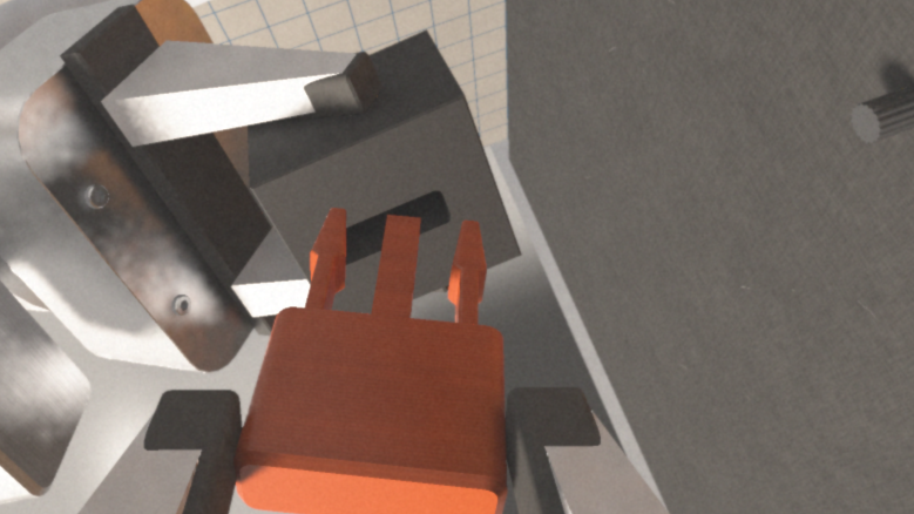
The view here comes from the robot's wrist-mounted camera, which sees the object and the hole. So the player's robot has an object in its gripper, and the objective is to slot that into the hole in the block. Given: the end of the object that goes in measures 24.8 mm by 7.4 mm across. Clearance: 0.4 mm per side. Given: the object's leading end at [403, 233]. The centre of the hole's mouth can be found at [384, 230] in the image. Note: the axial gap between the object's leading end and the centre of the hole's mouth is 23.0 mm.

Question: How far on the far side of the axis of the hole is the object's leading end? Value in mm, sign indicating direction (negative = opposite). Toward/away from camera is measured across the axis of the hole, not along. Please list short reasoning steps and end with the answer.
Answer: Tip at [403, 233], hole at [384, 230]
Gap along the axis ≈ 23.0 mm
Pushed straight in, it lands at [379, 158]
Its miss has a component of 70.3 px towards the camera
Scale that way ≈ 4.57 px/mm
Offset = 70.3 / 4.57 = 15.4 mm
Final answer: -15.4
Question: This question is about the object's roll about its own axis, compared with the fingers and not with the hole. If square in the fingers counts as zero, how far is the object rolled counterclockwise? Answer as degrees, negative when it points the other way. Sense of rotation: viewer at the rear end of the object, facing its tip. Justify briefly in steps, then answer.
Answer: Across its tip, its midline runs from [330, 226] to [476, 240]
Square in the fingers, that would run from [330, 228] to [476, 238]
So it's rolled about 2° clockwise
Final answer: -2
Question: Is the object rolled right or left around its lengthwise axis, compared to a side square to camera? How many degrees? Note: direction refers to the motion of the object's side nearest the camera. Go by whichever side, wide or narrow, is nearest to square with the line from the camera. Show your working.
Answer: Across its tip, its midline runs from [330, 226] to [476, 240]
Square to the camera, that would run from [330, 223] to [476, 243]
So it's rolled about 3° left
Final answer: 3° left
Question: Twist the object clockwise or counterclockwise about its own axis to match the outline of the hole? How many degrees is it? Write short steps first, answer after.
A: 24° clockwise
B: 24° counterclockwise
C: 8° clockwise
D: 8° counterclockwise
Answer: Across its tip, its midline runs from [330, 226] to [476, 240]
Matched to the hole, that would run from [336, 249] to [473, 216]
So it's rolled about 24° clockwise
Final answer: B
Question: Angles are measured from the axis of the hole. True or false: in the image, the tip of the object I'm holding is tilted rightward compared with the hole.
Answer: True
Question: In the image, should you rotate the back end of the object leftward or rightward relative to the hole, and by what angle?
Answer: Rightward, 16°
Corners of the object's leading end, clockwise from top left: [330, 207], [479, 221], [473, 259], [330, 245]
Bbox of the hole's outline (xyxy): [313, 188, 453, 271]
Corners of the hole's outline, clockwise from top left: [313, 241], [440, 188], [453, 220], [331, 271]
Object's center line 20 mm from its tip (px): [390, 328]
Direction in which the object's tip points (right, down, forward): [0.09, -0.62, 0.78]
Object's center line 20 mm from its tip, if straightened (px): [430, 321]
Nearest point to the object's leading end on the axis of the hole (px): [407, 310]
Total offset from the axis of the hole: 15.6 mm
